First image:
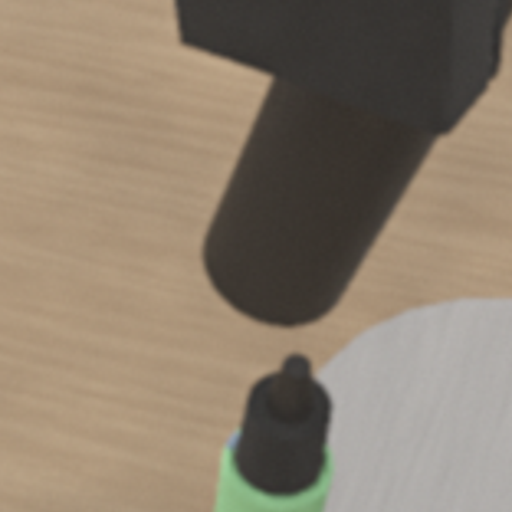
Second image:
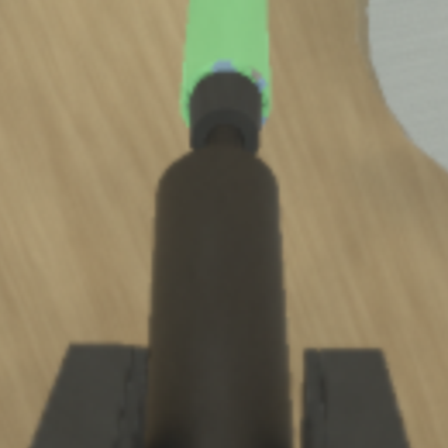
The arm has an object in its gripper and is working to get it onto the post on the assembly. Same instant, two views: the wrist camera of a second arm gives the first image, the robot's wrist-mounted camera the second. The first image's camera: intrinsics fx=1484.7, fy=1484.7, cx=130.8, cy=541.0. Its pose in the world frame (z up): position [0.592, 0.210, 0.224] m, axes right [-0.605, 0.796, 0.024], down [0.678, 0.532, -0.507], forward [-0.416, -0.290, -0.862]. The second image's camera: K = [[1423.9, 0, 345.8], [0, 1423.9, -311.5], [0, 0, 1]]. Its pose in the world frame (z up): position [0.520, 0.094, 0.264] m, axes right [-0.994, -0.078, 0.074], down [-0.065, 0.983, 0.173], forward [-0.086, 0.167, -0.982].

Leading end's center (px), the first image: (273, 265)
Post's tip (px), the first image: (297, 365)
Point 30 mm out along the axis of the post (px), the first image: (346, 116)
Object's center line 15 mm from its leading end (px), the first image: (332, 151)
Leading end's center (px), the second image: (217, 193)
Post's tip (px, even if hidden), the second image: (224, 168)
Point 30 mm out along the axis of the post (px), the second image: (221, 333)
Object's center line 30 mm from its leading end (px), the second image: (218, 445)
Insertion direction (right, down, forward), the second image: [-0.07, -0.17, 0.98]
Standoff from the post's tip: 1.18 cm
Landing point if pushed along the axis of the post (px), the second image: (219, 138)
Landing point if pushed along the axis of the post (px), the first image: (260, 351)

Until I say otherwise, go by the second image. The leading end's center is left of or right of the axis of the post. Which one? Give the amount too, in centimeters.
Left, 0.07 cm

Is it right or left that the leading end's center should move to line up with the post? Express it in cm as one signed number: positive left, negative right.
-0.07

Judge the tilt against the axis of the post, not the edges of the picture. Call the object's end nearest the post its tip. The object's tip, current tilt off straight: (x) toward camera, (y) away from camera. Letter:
x

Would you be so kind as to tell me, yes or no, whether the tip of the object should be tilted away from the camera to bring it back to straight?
Yes

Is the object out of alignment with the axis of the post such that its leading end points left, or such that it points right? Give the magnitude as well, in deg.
Left, 1°

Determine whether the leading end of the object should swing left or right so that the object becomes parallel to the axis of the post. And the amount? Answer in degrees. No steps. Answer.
Right, 1°

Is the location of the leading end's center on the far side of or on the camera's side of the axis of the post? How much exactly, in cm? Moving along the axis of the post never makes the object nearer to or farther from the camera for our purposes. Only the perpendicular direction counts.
Camera's side, 0.36 cm

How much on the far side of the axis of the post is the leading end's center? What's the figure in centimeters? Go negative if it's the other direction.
-0.36
